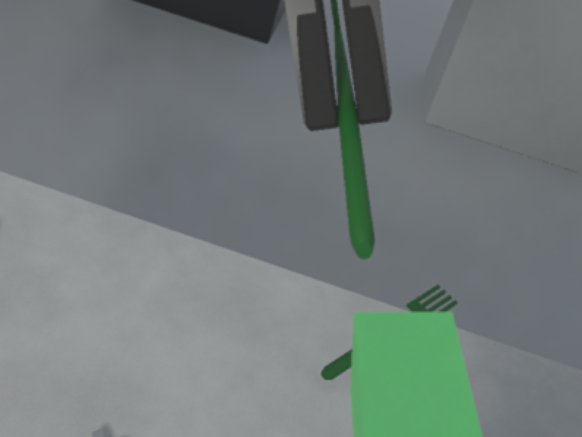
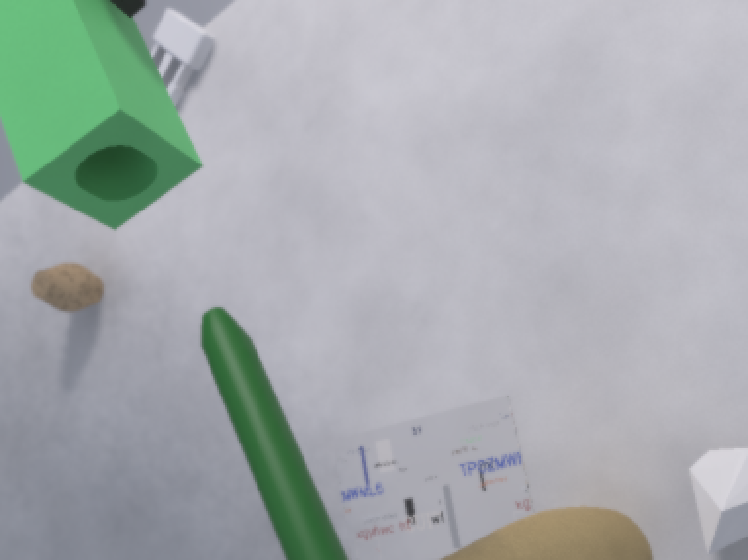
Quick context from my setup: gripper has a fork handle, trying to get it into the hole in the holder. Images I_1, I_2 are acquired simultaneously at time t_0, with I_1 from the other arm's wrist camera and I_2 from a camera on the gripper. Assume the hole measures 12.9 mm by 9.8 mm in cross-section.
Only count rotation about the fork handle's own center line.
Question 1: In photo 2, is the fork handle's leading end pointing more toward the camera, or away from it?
Away

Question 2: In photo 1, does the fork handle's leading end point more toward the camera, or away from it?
Toward
